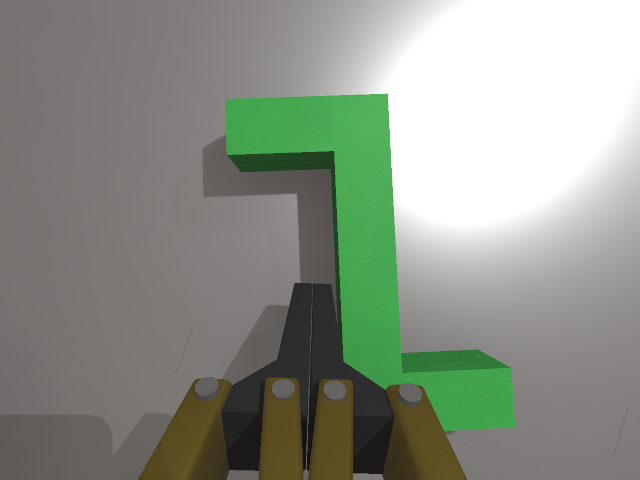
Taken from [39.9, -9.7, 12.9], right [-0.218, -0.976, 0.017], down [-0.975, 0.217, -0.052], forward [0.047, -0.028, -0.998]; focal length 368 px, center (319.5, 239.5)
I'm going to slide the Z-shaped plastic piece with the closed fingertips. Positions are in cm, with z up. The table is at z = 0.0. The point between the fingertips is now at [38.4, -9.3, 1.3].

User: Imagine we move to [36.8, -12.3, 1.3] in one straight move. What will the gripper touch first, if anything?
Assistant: The Z-shaped plastic piece
